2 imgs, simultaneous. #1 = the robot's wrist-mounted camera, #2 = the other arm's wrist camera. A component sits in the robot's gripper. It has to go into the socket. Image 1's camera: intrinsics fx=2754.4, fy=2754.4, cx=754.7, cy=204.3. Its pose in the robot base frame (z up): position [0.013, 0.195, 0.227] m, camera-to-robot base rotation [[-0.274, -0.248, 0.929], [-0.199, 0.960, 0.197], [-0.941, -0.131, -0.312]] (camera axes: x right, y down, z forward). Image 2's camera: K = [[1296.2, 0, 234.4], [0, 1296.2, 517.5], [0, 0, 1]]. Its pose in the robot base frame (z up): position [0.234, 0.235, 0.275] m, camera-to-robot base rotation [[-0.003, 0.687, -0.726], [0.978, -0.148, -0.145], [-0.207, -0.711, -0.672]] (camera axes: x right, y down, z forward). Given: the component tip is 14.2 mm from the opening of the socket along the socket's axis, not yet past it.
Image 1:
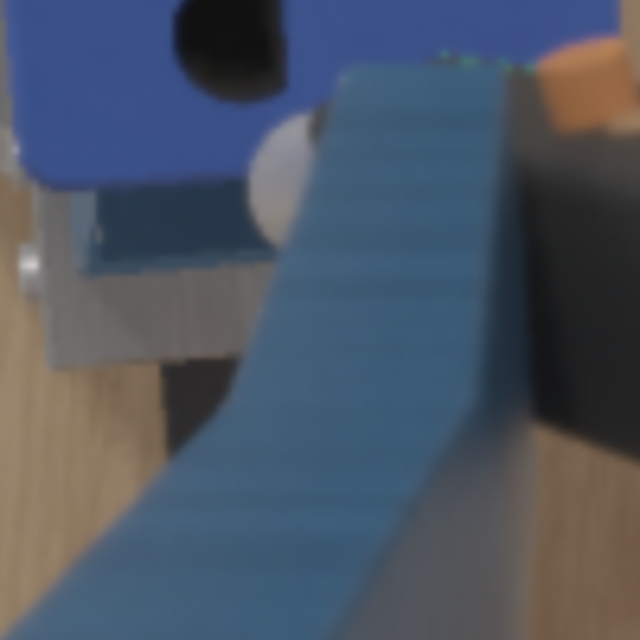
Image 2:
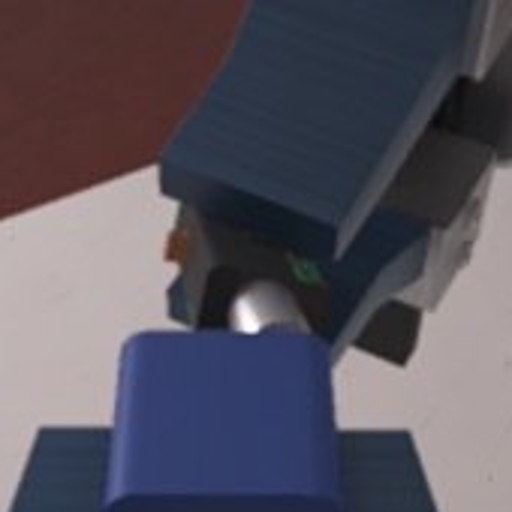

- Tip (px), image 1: (316, 184)
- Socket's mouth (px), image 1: (243, 35)
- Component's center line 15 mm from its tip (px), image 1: (456, 221)
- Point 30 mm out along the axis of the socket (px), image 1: (304, 173)
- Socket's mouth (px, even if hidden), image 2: (228, 442)
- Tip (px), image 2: (279, 356)
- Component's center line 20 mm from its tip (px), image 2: (252, 289)
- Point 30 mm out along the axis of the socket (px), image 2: (229, 241)
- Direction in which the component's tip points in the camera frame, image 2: [0.11, 0.46, -0.88]
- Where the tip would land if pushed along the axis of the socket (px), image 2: (283, 460)
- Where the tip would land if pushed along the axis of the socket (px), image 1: (286, 119)

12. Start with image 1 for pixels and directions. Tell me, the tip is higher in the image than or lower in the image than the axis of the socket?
Lower

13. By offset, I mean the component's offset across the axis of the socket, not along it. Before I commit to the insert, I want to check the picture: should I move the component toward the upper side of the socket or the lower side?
Move it toward the upper side in the picture.

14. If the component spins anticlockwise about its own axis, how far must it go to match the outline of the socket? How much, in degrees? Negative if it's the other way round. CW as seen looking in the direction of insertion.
-13

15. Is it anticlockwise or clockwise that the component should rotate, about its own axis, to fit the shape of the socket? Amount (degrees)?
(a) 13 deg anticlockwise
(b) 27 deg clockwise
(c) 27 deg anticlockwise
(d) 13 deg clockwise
d

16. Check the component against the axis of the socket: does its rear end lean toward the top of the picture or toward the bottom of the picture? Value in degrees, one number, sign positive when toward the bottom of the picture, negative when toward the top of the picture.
-6

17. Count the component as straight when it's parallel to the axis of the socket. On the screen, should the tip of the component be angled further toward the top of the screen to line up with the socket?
Yes

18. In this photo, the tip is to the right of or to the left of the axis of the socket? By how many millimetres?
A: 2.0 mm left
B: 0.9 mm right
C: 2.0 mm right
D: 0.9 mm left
C

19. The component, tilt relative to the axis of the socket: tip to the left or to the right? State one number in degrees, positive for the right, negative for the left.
-17

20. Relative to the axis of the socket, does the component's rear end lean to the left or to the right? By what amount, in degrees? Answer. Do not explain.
17 deg right

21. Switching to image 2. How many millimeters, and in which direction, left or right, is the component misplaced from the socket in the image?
4.5 mm, right

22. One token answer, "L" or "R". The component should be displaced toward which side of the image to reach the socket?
L
